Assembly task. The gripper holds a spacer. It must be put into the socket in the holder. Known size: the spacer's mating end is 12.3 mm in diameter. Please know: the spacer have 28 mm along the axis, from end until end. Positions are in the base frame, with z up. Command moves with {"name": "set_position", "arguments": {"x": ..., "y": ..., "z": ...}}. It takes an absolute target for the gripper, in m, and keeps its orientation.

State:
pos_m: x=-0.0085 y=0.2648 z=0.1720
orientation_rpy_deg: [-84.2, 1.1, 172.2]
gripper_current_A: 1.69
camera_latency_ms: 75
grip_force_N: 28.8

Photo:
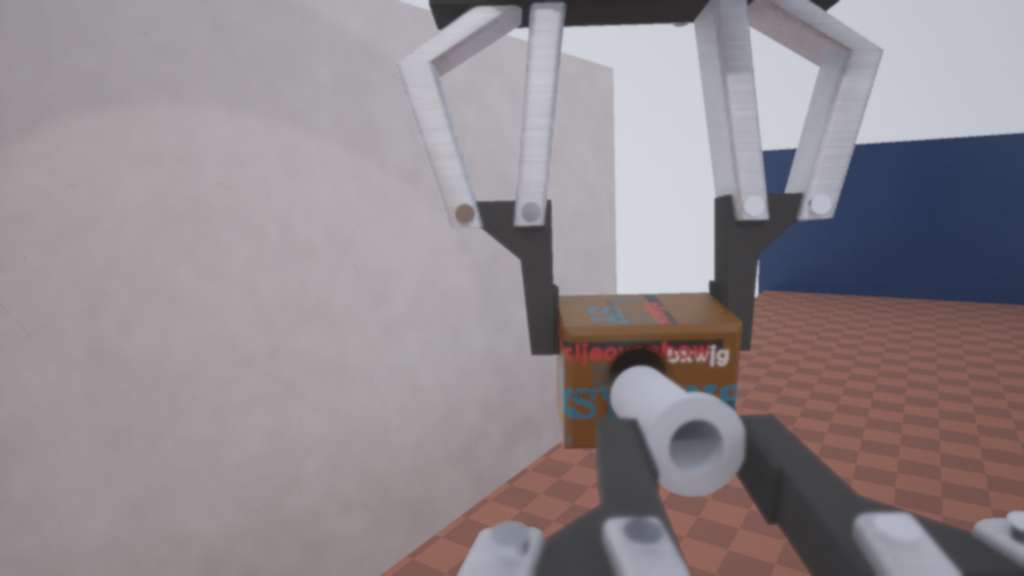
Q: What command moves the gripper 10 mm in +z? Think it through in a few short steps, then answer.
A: Now at x=-0.0085 y=0.2648 z=0.1720
Move by x=0.0000 y=0.0000 z=0.0100
x: -0.0085 + 0.0000 = -0.0085
y: 0.2648 + 0.0000 = 0.2648
z: 0.1720 + 0.0100 = 0.1820
Answer: {"name": "set_position", "arguments": {"x": -0.0085, "y": 0.2648, "z": 0.1820}}
